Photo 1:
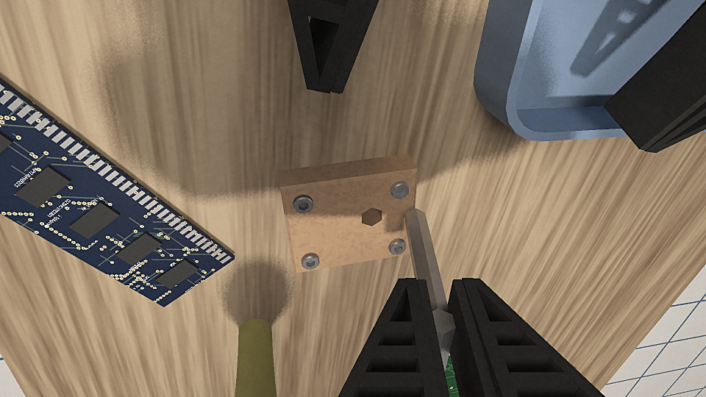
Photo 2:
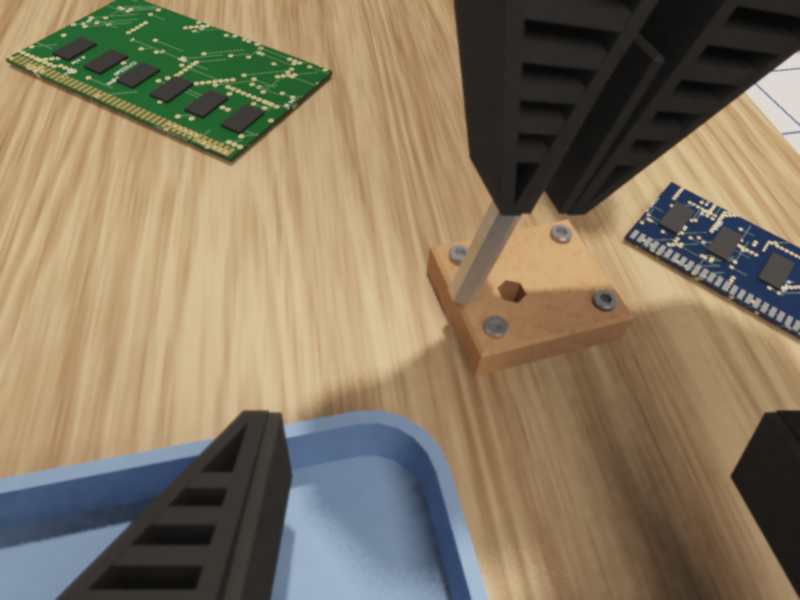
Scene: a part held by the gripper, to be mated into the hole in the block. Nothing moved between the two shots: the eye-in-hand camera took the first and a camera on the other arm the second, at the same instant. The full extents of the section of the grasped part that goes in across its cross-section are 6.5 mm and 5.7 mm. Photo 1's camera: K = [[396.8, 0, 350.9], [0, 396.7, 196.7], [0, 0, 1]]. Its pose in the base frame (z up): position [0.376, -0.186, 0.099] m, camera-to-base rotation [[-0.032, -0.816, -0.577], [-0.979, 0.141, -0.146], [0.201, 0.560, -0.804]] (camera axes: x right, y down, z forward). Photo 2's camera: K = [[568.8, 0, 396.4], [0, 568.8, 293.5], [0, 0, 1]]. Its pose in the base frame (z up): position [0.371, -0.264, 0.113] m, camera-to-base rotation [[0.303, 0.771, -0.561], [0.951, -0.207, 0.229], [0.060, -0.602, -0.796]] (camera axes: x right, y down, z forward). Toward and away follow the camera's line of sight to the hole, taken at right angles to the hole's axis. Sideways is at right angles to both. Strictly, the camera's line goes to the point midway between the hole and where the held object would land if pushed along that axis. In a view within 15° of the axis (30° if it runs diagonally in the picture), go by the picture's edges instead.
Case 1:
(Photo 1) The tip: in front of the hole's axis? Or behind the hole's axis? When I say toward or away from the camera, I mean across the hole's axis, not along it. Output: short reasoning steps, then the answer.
Photo 1: tip at (414, 216), hole at (371, 217)
Photo 2: tip at (461, 295), hole at (511, 291)
Let g be the gap along the axis, d the offset away from photo 1's camera, and s the offset to the right in photo 1
s ≈ 11.4 mm
In photo 1 it looks 4.5 mm out along the axis: 0.65 g + 0.76 d - 0.06 s = 4.5
In photo 2 it looks -10.2 mm across the axis (right is positive): -0.88 d - 0.48 s = -10.2
Solving: g = 1.7 mm, d = 5.4 mm
=> Behind

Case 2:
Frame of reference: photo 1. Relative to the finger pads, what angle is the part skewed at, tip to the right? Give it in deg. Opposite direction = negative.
0

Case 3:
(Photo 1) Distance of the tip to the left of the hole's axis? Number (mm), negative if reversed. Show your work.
Tip at (414, 216), hole at (371, 217)
Gap along the axis ≈ 1.6 mm
Pushed straight in, it lands at (412, 212)
Its miss has a component of 38.7 px to the right
Scale that way ≈ 3.38 px/mm
Offset = 38.7 / 3.38 = 11.4 mm
=> -11.4
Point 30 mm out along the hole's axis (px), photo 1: (403, 294)
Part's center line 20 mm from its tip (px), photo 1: (424, 264)
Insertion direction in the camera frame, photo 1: [-0.20, -0.56, 0.80]
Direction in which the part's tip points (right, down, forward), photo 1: [0.00, -0.58, 0.81]
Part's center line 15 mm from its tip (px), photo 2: (485, 249)
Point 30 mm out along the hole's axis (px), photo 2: (546, 195)
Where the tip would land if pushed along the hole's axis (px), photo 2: (460, 299)
